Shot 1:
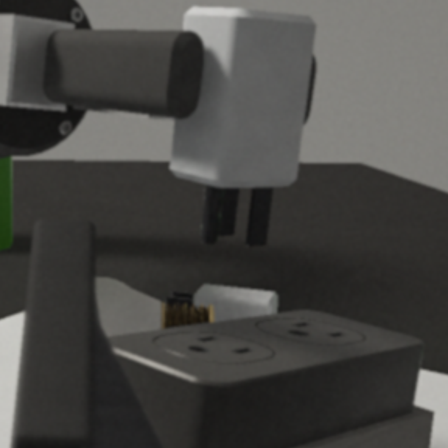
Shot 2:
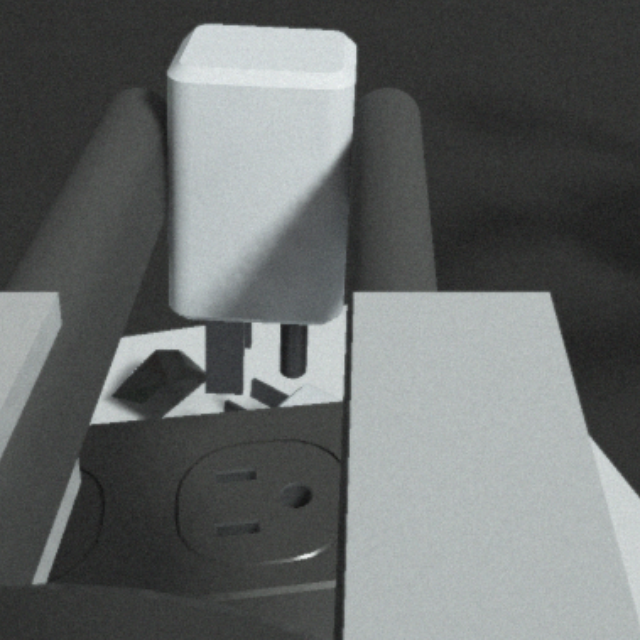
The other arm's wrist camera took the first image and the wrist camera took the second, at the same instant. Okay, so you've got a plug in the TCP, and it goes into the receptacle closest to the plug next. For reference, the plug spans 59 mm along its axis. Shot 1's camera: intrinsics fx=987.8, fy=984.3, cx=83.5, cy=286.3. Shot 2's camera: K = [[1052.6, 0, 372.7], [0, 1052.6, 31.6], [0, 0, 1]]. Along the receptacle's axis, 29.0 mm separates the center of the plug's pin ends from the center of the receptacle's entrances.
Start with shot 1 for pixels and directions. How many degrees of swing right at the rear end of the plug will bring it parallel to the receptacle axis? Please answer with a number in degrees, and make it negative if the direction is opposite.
1
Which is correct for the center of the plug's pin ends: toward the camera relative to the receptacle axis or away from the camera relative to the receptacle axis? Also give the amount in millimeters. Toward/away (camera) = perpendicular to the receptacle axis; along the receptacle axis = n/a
away, 0.7 mm
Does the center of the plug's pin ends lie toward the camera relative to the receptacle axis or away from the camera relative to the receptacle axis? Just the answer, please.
away
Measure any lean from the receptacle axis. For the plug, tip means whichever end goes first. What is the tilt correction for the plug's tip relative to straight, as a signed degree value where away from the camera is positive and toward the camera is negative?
-3°
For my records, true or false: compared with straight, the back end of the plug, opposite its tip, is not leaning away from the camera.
True
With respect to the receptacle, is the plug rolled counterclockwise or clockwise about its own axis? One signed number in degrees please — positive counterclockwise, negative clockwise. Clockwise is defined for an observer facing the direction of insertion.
-9
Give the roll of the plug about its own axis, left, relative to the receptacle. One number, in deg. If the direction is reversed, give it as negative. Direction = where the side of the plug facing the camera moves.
9
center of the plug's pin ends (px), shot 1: (225,241)
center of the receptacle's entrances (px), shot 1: (213,346)
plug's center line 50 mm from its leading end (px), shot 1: (246,49)
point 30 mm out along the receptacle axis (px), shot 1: (227,238)
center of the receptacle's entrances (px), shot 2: (264,498)
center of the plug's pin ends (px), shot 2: (258,370)
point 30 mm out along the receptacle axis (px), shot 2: (260,362)
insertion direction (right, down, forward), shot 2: [-0.01, 0.94, 0.35]
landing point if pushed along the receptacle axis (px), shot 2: (263,501)
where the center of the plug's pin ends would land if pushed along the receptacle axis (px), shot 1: (212,345)
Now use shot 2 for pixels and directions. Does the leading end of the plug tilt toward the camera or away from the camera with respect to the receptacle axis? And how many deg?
toward, 1 degree
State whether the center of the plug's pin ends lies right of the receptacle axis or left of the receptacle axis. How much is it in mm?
left, 0.2 mm
